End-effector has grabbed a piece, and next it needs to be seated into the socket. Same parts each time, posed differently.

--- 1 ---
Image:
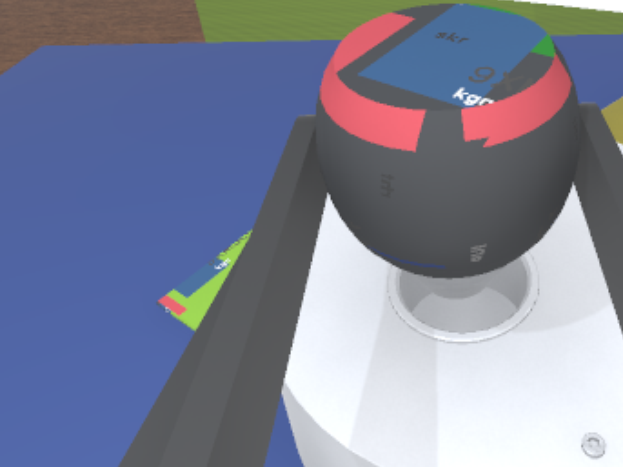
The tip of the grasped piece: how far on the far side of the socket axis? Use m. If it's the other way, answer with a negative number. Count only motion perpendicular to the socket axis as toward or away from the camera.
-0.0026

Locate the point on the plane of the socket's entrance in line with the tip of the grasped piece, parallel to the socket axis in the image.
(457, 282)

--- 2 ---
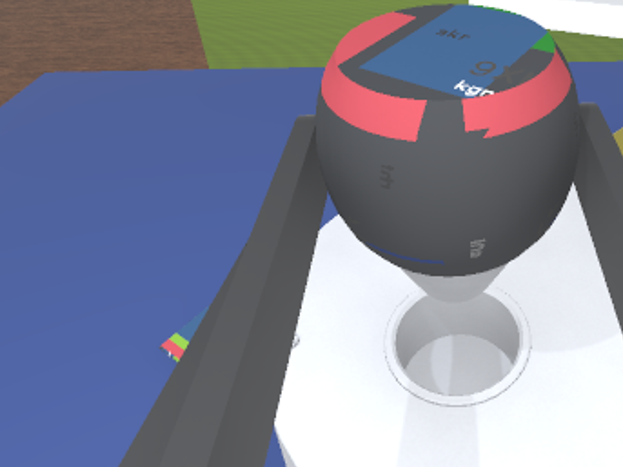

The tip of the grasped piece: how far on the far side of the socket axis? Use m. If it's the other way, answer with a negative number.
0.0000

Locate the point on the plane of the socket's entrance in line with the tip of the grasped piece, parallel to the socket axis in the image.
(457, 334)

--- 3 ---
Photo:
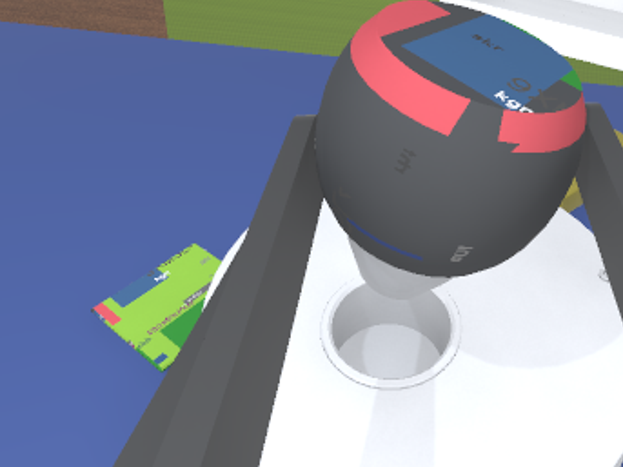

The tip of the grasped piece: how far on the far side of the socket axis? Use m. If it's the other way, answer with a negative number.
-0.0074

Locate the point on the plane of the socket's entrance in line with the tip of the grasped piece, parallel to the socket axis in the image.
(389, 343)

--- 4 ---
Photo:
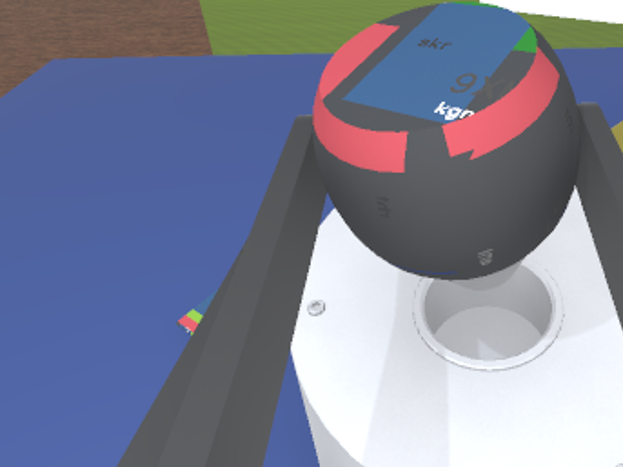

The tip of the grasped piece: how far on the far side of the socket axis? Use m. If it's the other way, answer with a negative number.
0.0029

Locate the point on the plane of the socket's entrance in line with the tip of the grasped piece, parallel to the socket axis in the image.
(483, 292)

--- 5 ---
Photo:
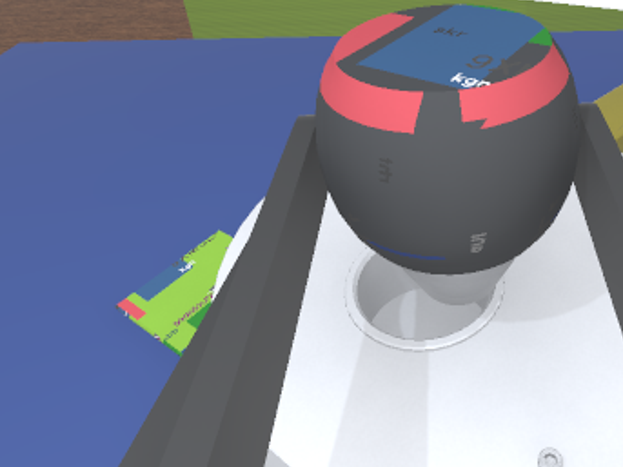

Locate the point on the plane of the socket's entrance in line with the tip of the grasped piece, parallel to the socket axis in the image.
(458, 277)

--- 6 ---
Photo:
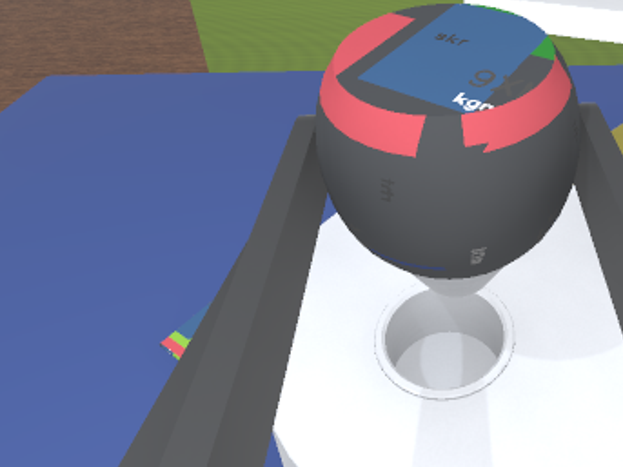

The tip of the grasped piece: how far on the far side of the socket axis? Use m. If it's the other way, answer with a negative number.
-0.0030

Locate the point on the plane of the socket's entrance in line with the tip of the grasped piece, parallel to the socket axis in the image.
(459, 339)

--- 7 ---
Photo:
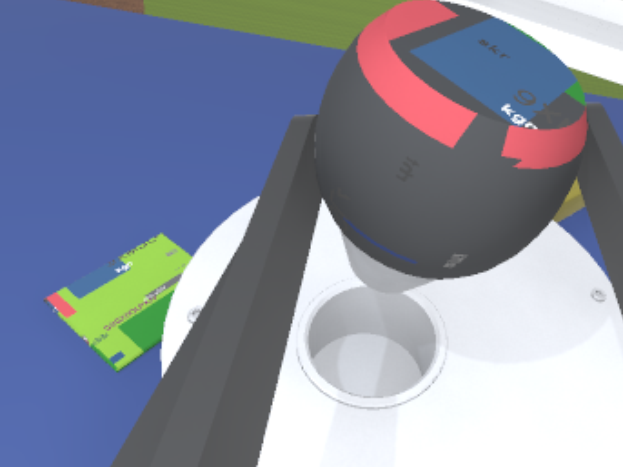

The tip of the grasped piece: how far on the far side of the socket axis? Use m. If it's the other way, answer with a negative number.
0.0042

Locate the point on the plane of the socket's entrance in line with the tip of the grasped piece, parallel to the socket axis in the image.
(374, 320)

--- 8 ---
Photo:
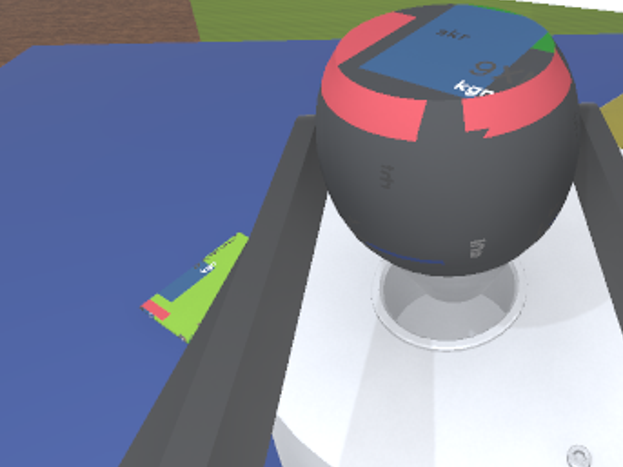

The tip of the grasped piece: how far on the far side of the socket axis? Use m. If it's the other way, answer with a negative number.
-0.0008

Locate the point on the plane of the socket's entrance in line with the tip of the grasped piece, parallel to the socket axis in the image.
(455, 282)
